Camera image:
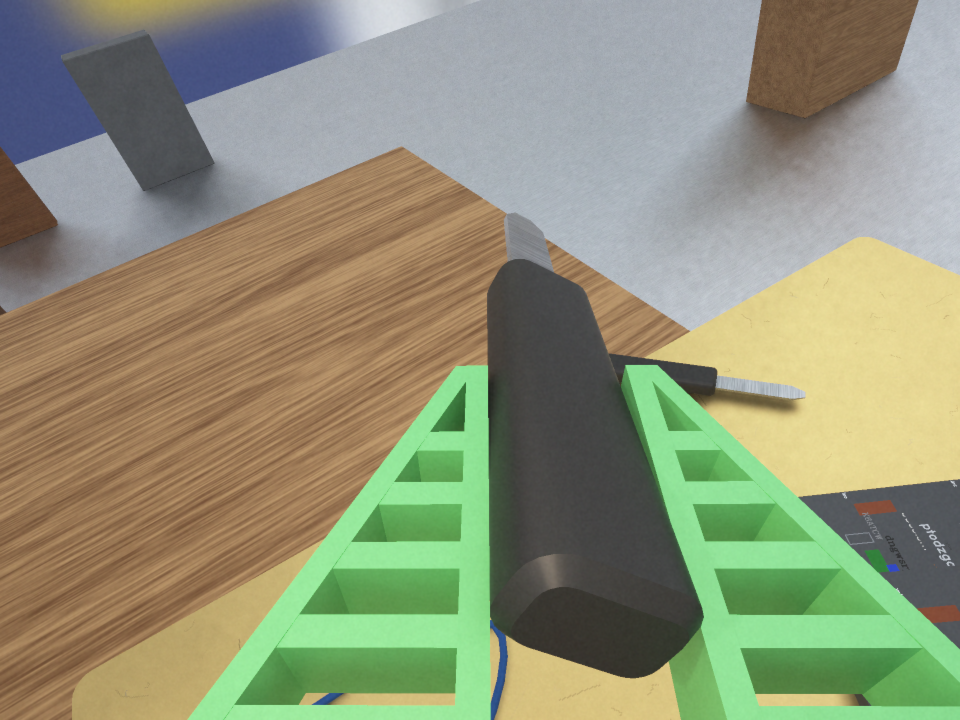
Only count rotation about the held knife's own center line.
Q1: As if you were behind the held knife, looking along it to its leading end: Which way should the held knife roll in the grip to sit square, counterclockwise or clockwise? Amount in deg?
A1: counterclockwise, 27 deg
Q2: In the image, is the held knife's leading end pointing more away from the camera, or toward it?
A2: away
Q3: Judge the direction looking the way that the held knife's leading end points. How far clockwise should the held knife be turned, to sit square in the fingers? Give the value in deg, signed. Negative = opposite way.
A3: -27
